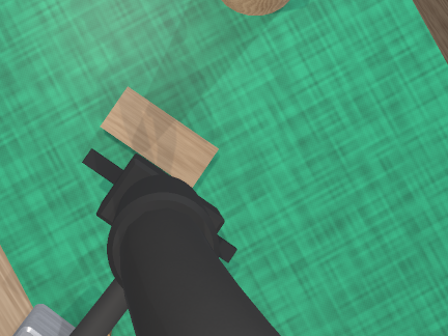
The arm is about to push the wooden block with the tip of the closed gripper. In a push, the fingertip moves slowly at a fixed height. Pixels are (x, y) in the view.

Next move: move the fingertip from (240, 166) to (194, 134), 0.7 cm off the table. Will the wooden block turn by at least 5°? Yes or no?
Yes
